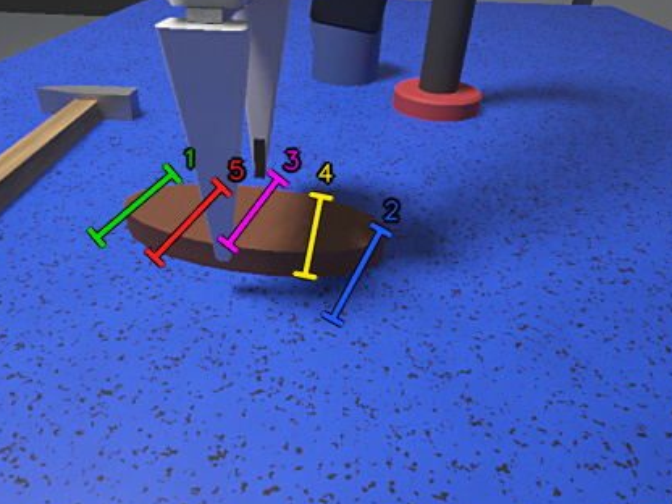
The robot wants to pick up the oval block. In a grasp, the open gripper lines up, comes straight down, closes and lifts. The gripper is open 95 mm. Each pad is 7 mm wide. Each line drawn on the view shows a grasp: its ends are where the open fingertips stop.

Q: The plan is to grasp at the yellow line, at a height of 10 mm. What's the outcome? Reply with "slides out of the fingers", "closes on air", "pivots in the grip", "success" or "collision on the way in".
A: success
